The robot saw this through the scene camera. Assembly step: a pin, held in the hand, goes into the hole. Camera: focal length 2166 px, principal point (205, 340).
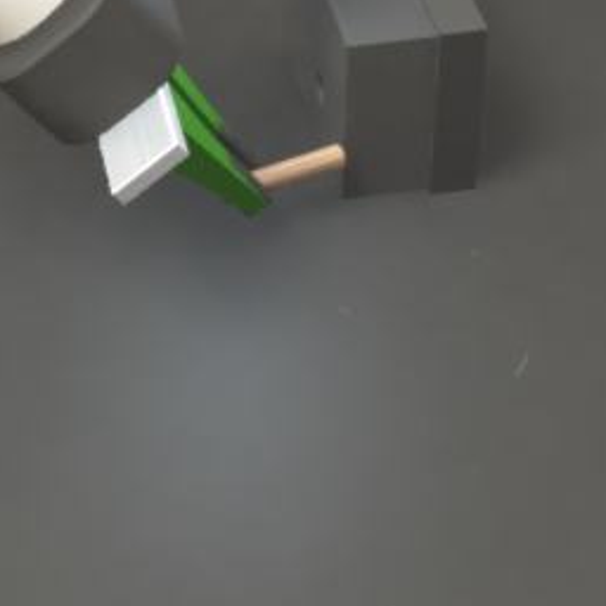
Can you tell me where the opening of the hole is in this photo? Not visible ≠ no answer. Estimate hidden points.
(320, 88)
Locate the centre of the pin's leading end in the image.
(341, 155)
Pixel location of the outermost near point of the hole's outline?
(322, 88)
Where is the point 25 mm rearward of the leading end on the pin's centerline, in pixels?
(269, 179)
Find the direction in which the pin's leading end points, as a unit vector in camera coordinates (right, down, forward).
[0.91, -0.31, 0.28]
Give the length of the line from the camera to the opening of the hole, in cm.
70.0 cm
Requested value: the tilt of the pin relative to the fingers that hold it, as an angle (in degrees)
56 degrees
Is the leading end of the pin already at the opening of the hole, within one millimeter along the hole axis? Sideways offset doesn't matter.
yes
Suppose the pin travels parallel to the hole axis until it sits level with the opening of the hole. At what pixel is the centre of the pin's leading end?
(344, 155)
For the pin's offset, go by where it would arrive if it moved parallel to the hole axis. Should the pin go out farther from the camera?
Yes
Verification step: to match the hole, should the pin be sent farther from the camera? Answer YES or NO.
YES
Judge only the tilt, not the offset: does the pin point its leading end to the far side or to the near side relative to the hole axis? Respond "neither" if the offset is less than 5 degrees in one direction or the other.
far side
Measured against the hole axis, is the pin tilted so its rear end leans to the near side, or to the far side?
near side
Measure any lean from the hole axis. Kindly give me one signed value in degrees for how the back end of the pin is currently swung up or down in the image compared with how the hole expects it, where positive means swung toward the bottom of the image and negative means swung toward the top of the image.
+10°
